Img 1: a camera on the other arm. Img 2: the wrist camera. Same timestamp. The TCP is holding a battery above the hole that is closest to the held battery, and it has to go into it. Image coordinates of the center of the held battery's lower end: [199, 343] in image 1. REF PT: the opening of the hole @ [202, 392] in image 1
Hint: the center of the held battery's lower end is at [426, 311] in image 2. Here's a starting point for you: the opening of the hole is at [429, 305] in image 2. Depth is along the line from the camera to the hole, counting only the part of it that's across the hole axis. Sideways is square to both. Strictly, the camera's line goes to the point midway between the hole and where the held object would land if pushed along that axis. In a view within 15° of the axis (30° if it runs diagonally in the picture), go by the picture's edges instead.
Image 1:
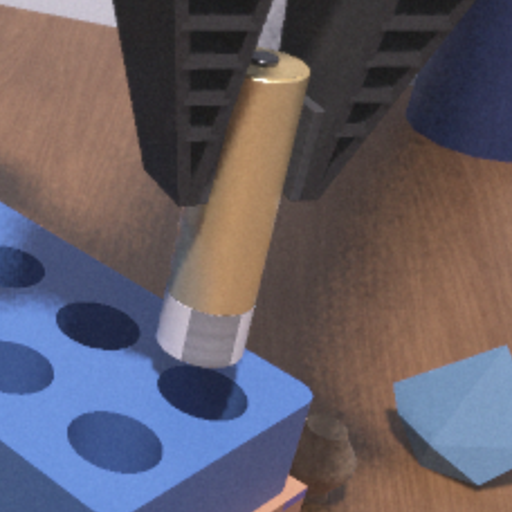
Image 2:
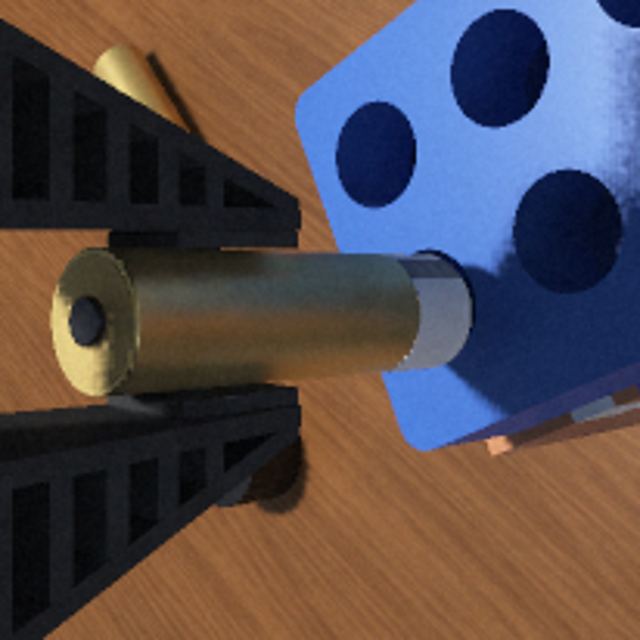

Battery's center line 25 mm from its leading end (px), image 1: [221, 242]
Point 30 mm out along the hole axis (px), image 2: [304, 313]
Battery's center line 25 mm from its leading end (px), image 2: [319, 314]
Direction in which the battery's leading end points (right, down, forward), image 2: [0.72, 0.02, 0.70]
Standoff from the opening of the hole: 8.3 mm
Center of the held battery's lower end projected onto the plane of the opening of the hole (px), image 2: [457, 309]
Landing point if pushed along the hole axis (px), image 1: [190, 375]
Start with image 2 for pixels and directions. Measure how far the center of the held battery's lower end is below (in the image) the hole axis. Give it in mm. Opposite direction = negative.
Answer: 0.9
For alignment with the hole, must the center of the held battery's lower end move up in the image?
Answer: Yes
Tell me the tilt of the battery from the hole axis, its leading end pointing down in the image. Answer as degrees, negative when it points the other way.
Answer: 1
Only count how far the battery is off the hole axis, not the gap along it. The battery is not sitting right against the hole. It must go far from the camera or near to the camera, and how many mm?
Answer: Far from the camera, by 5.8 mm.
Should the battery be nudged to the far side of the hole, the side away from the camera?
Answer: Yes
